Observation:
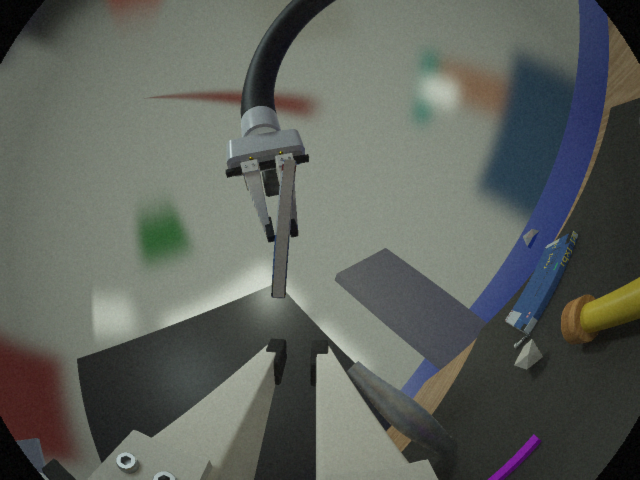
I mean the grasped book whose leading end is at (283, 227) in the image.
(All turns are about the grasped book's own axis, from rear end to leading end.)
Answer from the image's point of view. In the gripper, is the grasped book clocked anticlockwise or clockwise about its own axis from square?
clockwise

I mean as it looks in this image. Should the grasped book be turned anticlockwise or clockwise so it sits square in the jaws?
anticlockwise
